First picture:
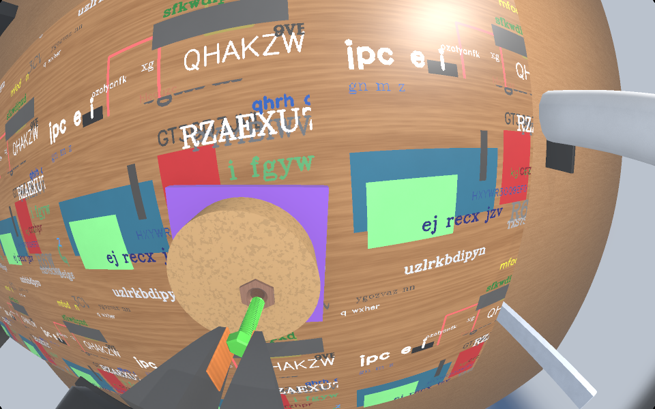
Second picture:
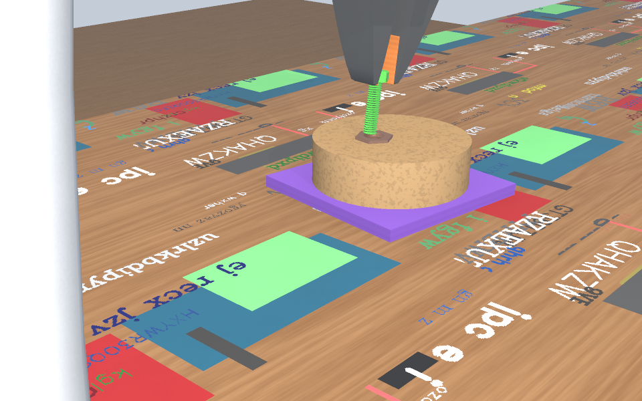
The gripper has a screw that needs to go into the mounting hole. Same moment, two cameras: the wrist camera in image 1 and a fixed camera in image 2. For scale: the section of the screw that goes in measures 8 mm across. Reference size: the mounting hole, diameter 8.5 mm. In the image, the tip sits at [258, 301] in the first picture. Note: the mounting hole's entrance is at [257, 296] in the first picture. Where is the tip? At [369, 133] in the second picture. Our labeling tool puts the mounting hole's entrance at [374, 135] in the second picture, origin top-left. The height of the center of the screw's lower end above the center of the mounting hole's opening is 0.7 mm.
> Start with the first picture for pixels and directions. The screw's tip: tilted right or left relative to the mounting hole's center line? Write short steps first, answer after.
Tip at [258, 301]
30 mm back along its center line: [243, 339]
If it were straight, that would be at [252, 339]
The difference has a component of 8.4 px left
At about 2.1 px/mm, that's 8.4 / 2.1 = 4.0 mm
Its rear end leans asin(4.0 / 30) = 8° that way, so its tip points right
=> right
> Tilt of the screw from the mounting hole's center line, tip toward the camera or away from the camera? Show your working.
Tip at [258, 301]
30 mm back along its center line: [243, 339]
If it were straight, that would be at [252, 339]
The difference has a component of 1.8 px away from the camera
At about 1.3 px/mm, that's 1.8 / 1.3 = 1.4 mm
Its rear end leans asin(1.4 / 30) = 3° that way, so its tip points toward the camera
=> toward
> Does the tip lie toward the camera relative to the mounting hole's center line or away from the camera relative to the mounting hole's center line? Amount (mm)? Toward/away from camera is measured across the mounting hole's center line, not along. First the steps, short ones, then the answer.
The first picture: tip at [258, 301], mounting hole at [257, 296]
The second picture: tip at [369, 133], mounting hole at [374, 135]
Let g be the gap along the axis, d the offset away from the first picture's camera, and s the offset to the right in the first picture
s ≈ 1.2 mm
In the first picture it looks 2.9 mm out along the axis: 0.63 g + 0.78 d - 0.01 s = 2.9
In the second picture it looks 1.3 mm out along the axis: 0.95 g + 0.26 d - 0.16 s = 1.3
Solving: g = 0.7 mm, d = 3.2 mm
=> away, 3.2 mm
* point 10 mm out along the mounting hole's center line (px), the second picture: [374, 118]
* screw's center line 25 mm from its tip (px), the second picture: [374, 90]
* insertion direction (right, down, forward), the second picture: [-0.01, 0.93, 0.38]
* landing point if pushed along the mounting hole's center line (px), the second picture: [369, 134]
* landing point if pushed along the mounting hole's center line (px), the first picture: [258, 301]
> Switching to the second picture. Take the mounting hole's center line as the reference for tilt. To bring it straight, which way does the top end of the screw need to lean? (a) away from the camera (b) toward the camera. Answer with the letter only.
b
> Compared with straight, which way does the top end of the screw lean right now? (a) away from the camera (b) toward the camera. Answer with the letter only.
a
